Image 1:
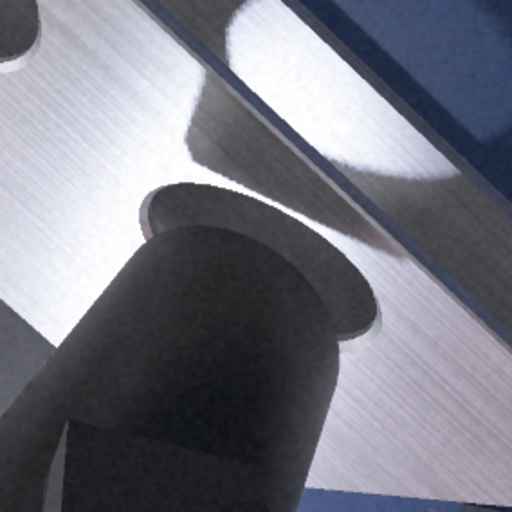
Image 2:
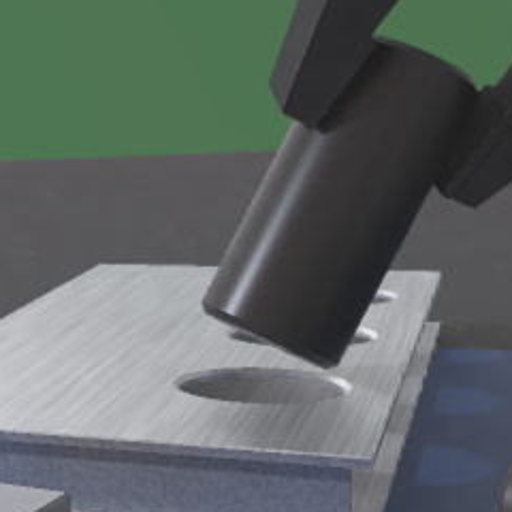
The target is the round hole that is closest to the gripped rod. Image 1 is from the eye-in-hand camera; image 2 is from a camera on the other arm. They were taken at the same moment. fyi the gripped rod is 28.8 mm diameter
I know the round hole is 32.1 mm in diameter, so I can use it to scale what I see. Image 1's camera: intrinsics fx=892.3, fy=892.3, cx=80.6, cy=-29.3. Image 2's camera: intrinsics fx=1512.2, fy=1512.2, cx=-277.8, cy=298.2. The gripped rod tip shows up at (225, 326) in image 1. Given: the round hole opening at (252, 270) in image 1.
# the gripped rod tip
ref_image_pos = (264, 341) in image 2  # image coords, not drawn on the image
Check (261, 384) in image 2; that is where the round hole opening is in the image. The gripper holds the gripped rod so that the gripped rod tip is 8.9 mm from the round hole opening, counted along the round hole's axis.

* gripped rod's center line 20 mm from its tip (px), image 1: (167, 431)
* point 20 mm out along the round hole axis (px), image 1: (187, 408)
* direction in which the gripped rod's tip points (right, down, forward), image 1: [0.45, -0.21, 0.87]
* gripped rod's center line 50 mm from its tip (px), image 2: (382, 114)
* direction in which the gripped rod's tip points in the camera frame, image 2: [-0.43, 0.90, 0.10]
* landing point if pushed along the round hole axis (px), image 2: (264, 384)
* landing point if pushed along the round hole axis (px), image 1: (252, 268)
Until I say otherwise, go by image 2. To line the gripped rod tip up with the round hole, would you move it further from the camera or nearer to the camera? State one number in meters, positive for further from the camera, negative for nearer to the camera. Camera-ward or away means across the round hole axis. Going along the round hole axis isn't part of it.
-0.0003
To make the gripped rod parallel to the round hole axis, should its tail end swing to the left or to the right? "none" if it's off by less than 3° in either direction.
left
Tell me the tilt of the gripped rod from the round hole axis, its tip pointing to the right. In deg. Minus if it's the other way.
-25.4
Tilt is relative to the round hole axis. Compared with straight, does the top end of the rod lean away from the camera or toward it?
away
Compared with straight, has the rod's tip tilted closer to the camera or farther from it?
Closer to the camera.
